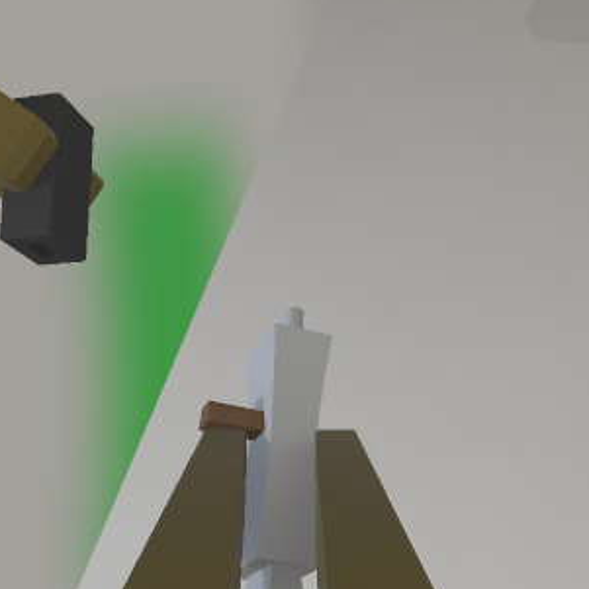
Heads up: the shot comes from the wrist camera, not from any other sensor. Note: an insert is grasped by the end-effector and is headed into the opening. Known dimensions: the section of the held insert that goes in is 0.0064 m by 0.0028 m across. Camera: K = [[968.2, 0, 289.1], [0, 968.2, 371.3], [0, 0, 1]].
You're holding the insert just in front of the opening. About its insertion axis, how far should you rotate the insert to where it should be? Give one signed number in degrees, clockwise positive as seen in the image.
-35°
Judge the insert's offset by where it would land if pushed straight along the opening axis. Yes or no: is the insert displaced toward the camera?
Yes
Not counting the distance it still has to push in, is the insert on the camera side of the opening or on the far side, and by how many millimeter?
On the camera side, 9.7 mm.
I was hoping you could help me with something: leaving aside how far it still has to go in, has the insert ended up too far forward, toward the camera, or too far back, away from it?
forward
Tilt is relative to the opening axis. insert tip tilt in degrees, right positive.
5
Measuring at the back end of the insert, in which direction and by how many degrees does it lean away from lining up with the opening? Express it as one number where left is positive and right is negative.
+5°
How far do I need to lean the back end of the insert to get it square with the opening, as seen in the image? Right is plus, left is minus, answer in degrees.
5°
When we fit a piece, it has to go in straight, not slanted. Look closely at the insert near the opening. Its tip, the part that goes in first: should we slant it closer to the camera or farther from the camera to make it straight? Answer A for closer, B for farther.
A
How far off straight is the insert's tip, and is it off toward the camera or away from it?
11°, away from the camera
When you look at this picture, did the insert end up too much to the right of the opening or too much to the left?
right
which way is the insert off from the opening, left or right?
right
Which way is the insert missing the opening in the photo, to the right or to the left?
It's missing it to the right.
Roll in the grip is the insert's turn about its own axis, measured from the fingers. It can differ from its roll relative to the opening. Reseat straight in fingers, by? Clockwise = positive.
-20°
